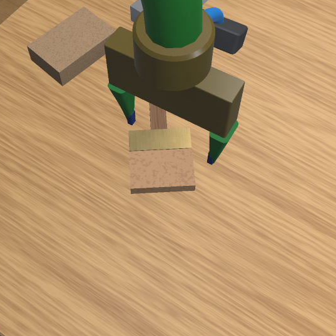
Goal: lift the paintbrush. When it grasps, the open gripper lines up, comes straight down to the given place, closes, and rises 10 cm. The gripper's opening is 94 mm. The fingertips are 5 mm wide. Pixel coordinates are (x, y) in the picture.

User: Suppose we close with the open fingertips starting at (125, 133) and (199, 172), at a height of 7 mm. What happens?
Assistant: It's held firmly, and lifts cleanly.
